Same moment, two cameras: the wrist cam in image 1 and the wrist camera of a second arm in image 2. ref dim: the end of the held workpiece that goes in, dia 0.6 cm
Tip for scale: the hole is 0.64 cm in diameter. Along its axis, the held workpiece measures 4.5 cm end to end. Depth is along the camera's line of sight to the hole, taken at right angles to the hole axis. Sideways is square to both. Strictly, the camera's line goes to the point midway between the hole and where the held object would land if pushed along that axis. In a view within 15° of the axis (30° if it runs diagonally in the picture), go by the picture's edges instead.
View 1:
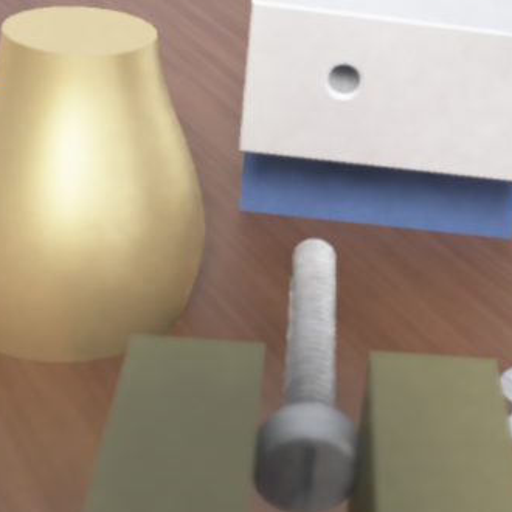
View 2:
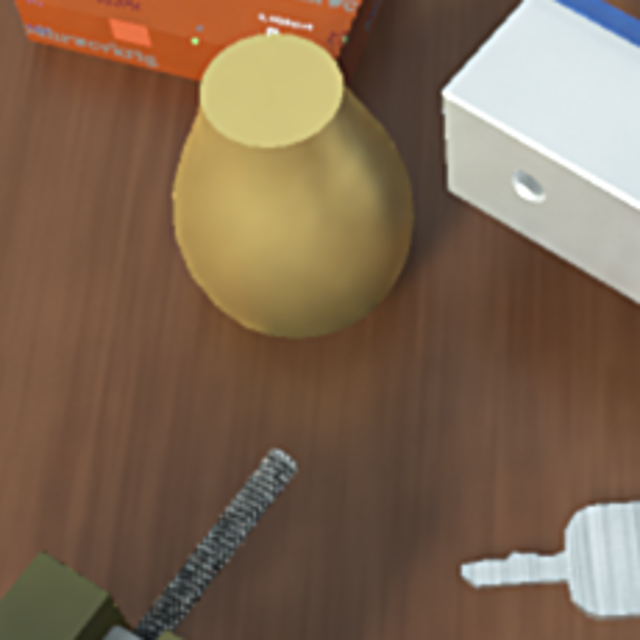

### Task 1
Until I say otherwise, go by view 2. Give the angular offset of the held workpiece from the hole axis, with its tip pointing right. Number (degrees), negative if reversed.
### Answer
-3
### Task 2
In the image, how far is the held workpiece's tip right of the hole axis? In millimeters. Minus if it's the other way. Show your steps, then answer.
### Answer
Tip at (285, 459), hole at (527, 186)
Gap along the axis ≈ 70.6 mm
Pushed straight in, it lands at (520, 183)
Its miss has a component of 7.4 px left
Scale that way ≈ 5.32 px/mm
Offset = 7.4 / 5.32 = 1.4 mm
So: -1.4
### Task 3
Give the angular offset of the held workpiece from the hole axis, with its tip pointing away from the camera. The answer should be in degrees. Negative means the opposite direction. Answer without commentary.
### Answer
-1
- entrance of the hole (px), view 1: (343, 80)
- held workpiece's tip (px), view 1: (314, 256)
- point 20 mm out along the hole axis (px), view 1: (340, 118)
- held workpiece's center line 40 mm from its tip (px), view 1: (306, 447)
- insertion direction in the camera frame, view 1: [-0.06, -0.36, 0.93]
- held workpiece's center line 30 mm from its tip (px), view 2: (178, 599)
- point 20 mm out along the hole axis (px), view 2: (465, 259)
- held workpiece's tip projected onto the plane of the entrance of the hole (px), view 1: (334, 82)
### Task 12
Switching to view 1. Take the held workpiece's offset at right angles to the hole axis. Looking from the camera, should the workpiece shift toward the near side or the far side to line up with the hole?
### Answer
Near side
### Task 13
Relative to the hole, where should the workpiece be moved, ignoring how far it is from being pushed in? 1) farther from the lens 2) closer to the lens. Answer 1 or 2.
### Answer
2
